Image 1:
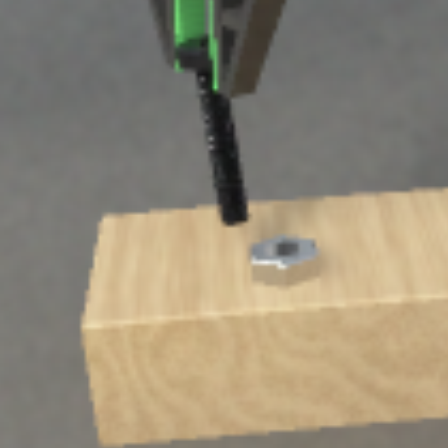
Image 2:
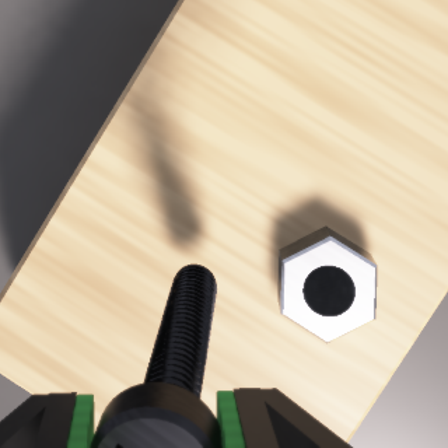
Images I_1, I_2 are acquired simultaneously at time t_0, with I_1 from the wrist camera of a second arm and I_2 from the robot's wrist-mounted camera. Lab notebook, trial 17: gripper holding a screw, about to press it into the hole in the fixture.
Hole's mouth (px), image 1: x=283, y=249
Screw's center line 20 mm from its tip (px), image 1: x=219, y=124
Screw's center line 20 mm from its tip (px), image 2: x=177, y=366
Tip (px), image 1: x=235, y=220
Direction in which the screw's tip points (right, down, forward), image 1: [0.12, 0.84, 0.53]
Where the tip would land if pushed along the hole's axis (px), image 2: x=195, y=283

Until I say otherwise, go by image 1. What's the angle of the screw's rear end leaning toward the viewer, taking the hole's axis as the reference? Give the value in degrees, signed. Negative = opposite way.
-1
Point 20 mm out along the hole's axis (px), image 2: x=356, y=366

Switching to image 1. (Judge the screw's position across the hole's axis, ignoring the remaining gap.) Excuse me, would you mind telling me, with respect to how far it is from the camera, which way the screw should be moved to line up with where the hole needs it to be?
Nearer the camera

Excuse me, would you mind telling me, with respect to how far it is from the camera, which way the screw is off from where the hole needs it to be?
Too far from the camera

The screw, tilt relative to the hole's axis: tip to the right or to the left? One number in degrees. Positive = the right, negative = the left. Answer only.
4

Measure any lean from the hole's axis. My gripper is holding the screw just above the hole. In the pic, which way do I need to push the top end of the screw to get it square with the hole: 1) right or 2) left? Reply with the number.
1

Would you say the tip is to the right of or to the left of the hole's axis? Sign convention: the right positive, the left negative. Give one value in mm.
-8.7
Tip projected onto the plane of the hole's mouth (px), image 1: x=235, y=222
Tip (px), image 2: x=195, y=284
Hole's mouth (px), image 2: x=329, y=291

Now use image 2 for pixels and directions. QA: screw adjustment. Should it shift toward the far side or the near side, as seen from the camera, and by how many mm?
Far side, 2.7 mm

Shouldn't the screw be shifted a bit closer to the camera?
No
